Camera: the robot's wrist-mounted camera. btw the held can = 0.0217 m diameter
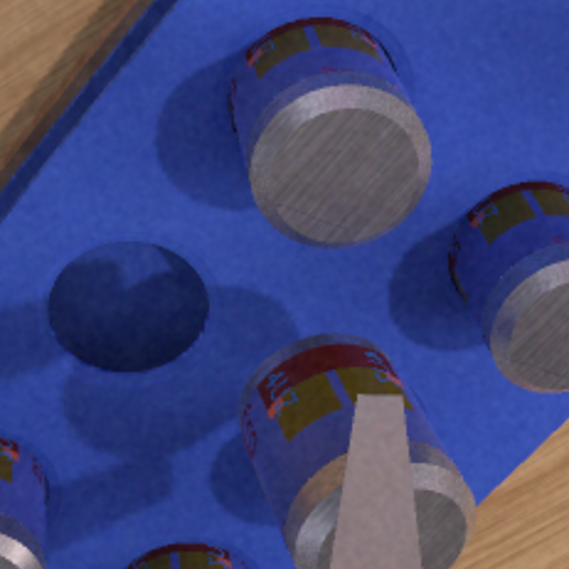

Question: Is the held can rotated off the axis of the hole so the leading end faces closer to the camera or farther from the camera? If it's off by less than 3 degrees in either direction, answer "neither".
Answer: neither
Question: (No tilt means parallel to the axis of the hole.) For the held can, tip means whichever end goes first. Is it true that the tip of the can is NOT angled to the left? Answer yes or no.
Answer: no
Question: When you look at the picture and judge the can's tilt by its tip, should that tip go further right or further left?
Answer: The tip should go further right.
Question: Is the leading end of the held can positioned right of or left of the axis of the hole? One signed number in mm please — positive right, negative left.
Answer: 22.8
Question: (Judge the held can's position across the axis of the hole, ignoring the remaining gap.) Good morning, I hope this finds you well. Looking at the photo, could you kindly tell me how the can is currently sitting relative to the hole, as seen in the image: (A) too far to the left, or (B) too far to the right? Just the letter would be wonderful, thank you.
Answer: B
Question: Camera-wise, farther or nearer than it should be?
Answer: Farther
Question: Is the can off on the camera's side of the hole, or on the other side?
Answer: the other side
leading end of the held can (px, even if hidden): (315, 394)
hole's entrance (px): (128, 314)
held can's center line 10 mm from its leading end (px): (338, 440)
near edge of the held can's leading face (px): (308, 340)
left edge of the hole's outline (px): (49, 326)
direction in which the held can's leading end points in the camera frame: [-0.32, -0.40, 0.86]
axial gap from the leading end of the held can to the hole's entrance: 19.5 mm
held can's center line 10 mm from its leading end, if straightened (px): (328, 443)
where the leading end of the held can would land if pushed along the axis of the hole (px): (292, 312)
